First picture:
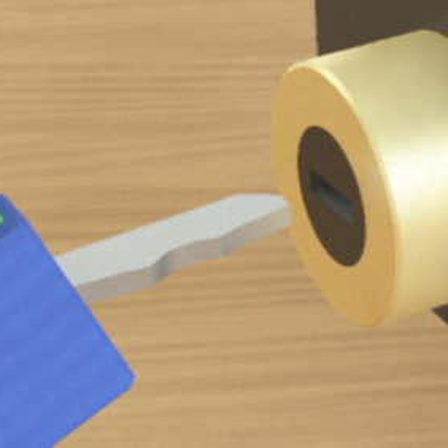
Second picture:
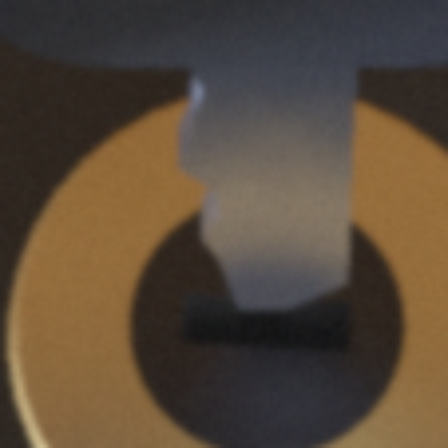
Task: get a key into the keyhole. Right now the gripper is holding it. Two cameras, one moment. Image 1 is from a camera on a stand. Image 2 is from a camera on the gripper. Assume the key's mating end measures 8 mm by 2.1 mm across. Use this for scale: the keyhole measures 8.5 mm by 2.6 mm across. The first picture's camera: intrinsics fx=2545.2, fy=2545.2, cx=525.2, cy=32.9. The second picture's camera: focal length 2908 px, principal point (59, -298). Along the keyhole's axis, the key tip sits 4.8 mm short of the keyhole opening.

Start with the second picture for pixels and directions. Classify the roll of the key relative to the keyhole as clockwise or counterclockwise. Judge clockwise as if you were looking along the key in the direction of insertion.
Counterclockwise

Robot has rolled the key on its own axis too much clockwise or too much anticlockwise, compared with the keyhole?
anticlockwise

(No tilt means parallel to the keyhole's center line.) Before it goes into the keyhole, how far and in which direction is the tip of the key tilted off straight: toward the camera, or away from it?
4° toward the camera

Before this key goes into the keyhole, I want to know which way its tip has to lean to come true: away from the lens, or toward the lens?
Away from the lens

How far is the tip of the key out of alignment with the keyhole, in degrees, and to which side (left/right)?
3 degrees, left

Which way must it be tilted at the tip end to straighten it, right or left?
right

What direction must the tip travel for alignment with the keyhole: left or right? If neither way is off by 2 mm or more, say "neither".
neither

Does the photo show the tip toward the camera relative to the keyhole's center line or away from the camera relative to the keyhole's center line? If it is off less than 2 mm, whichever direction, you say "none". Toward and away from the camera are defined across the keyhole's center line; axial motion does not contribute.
none

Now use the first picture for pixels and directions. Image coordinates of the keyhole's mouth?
(331, 196)

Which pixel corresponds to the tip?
(286, 209)

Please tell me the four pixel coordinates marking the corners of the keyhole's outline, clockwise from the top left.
(310, 166), (351, 202), (352, 226), (311, 190)

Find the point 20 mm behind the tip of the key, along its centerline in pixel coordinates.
(87, 278)

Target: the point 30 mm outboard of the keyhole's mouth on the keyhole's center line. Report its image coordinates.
(34, 283)

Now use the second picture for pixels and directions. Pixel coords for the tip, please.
(263, 288)

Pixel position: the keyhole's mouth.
(266, 322)

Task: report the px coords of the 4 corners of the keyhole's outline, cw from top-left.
(184, 293), (351, 302), (349, 352), (180, 343)

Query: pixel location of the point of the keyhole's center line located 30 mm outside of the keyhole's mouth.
(232, 77)

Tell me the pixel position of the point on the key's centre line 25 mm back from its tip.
(261, 38)

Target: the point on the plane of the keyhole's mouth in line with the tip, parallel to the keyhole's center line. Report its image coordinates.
(268, 321)

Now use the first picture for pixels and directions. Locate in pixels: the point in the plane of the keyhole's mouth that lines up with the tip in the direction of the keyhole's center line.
(330, 196)
